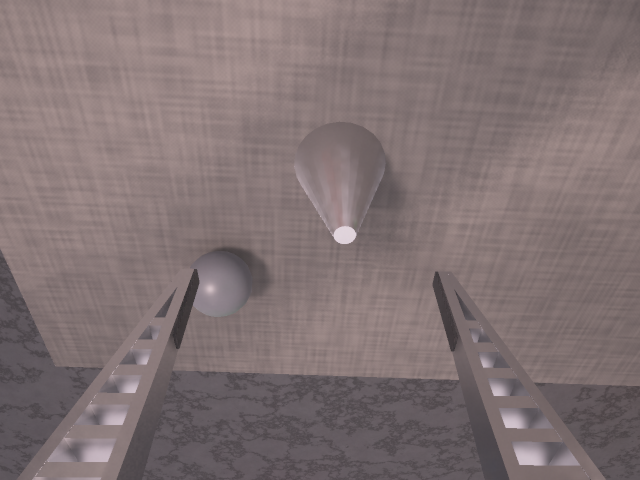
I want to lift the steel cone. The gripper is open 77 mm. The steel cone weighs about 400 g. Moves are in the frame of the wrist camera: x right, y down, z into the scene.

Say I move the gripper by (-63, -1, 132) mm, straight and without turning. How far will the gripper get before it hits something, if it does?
All the way
